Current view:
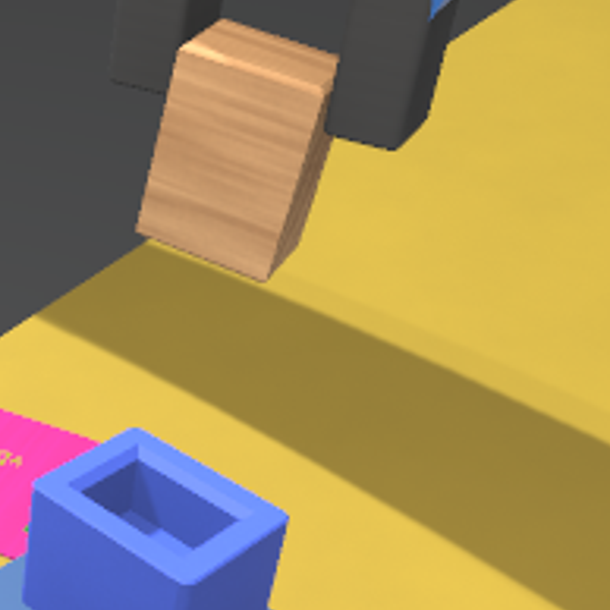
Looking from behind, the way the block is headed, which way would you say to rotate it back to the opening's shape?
Clockwise.
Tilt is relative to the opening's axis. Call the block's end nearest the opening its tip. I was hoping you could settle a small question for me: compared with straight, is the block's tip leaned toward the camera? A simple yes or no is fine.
No
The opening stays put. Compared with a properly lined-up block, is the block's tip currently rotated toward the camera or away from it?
The tip is rotated 3° away from the camera.
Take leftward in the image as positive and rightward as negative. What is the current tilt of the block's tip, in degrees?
5°
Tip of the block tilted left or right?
Left
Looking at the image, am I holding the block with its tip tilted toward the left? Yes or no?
Yes
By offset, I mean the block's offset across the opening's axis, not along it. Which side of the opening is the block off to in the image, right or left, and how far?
Right, 1.6 mm
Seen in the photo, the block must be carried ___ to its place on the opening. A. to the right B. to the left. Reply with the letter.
B
